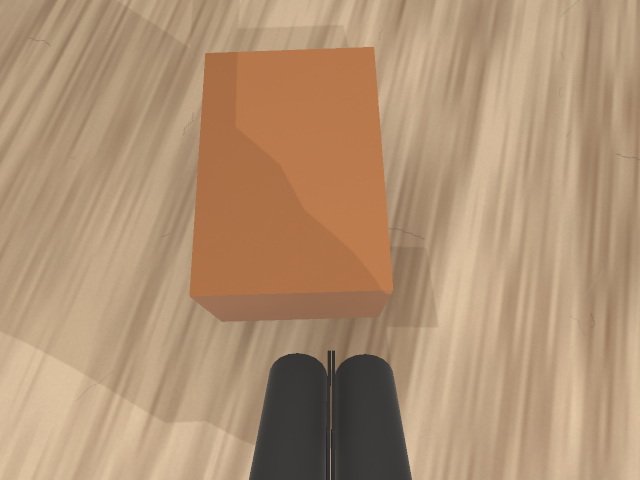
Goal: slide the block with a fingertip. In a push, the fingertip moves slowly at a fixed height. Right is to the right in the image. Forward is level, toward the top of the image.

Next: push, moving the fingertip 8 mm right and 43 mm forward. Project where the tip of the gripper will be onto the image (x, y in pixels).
[360, 219]

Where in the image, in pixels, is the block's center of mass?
[295, 189]

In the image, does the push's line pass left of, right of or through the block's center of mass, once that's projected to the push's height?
Right of it

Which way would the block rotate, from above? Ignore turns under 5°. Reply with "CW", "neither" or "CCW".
CCW
